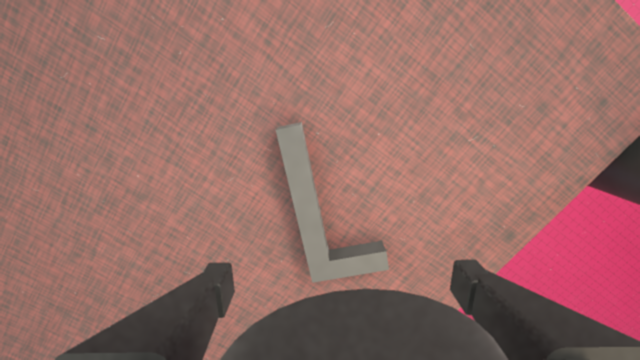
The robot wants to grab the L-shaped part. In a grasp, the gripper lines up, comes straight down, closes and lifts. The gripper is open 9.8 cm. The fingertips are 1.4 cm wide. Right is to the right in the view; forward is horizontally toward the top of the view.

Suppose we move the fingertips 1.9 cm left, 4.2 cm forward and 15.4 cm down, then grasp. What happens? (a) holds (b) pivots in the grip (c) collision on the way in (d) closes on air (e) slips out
a

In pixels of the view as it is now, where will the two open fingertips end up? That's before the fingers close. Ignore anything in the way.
(255, 132) and (363, 131)

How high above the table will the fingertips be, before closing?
0.8 cm
